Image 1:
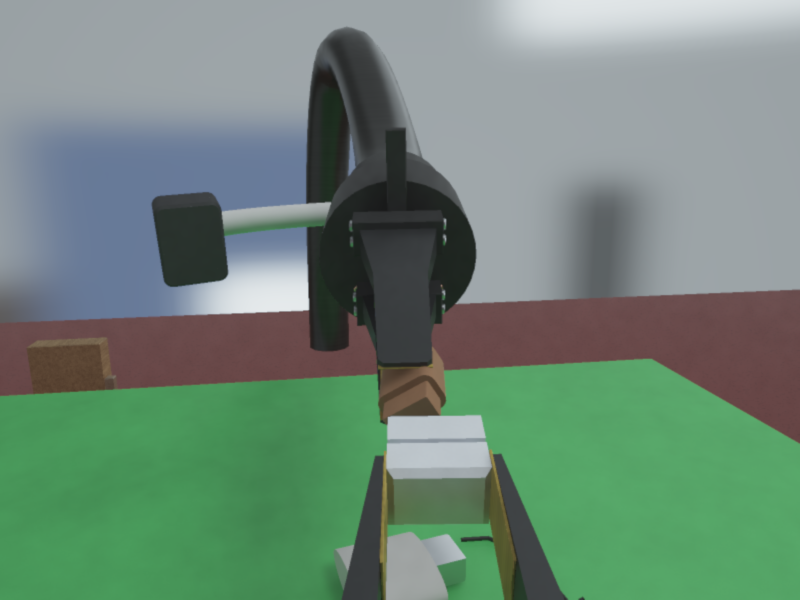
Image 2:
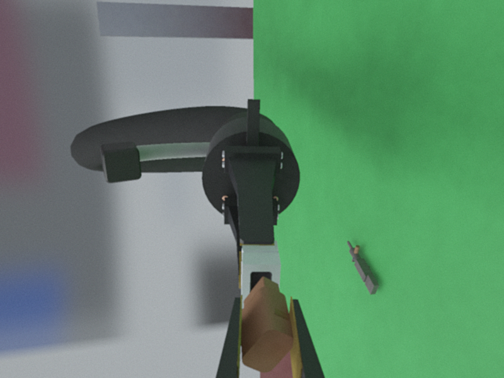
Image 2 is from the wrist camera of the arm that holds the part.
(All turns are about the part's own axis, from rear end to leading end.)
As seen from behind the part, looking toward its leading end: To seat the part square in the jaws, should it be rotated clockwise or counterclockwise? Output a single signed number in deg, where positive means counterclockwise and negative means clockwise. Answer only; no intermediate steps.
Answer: +32

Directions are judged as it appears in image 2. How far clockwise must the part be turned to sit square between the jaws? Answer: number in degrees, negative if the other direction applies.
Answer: -32
